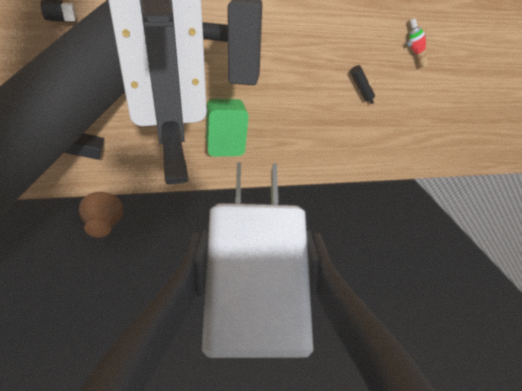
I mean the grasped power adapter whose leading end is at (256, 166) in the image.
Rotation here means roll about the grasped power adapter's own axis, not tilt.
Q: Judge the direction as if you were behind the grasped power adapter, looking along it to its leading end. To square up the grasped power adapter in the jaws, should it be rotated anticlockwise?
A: yes
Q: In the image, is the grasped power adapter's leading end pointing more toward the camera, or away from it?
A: away
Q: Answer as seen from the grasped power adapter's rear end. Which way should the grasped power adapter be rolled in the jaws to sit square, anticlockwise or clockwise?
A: anticlockwise
